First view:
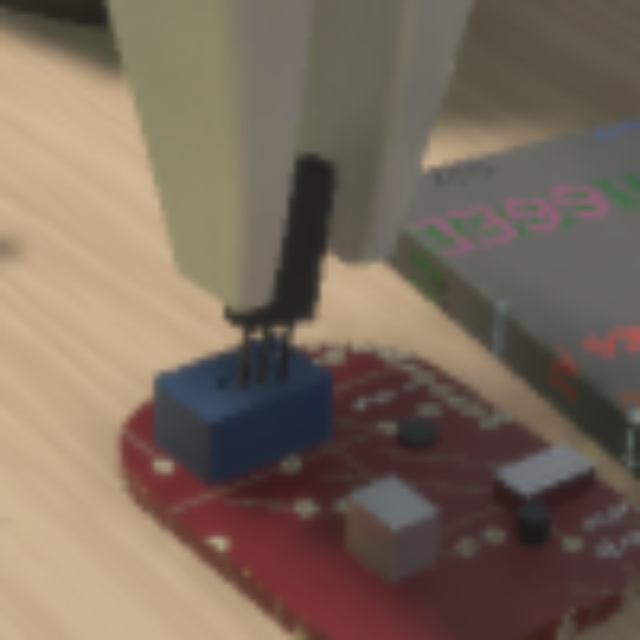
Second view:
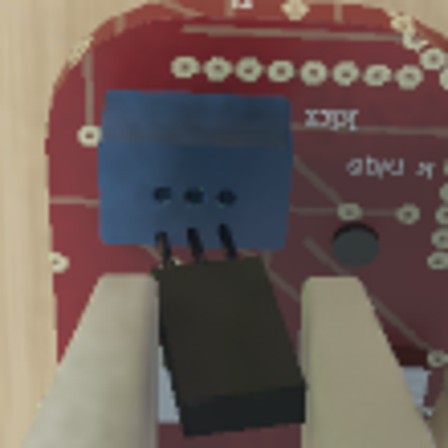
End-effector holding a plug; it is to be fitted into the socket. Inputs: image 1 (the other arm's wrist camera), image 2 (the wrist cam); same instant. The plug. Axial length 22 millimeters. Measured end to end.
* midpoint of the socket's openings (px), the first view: (243,376)
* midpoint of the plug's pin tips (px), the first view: (260,383)
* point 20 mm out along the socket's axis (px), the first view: (246,193)
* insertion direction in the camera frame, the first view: [0.04, 0.89, 0.45]
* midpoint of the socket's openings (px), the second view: (194,197)
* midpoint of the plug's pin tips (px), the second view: (191,232)
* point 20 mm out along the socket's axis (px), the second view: (187,371)
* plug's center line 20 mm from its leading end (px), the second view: (239,392)
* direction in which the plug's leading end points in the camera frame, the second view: [-0.19, -0.63, 0.75]
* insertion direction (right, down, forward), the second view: [0.00, -0.69, 0.72]
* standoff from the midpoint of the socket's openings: 1 mm
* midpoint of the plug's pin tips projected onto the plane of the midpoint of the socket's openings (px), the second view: (192,227)
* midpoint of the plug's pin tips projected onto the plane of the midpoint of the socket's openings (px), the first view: (260,390)
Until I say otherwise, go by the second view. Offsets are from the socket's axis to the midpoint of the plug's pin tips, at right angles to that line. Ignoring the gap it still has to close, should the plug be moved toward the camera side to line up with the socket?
Yes
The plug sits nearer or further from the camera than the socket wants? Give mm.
Further, 3 mm.
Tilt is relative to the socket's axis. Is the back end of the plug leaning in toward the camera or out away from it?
toward
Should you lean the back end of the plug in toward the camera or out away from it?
away
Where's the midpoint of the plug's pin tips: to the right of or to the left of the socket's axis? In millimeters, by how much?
0 mm
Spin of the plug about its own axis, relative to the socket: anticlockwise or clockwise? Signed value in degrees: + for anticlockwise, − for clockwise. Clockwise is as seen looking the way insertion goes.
2
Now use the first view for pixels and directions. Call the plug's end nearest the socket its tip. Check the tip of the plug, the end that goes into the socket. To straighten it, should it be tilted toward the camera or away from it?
Away from it
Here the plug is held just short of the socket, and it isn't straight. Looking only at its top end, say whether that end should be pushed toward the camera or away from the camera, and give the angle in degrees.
Toward the camera, 10°
